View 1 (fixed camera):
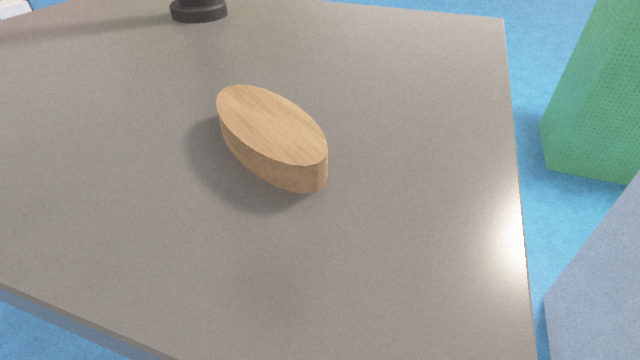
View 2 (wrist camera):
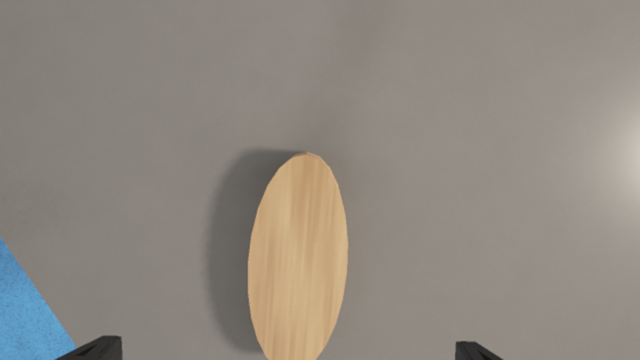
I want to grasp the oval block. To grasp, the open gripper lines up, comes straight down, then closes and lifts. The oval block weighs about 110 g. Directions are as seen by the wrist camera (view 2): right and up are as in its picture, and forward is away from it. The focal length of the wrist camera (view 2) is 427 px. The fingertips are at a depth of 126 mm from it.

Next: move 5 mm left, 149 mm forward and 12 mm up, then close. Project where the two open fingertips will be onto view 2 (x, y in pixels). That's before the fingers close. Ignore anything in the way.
[221, 240] and [373, 243]

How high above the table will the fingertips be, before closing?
20 mm

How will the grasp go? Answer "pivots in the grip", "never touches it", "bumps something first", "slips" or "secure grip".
secure grip
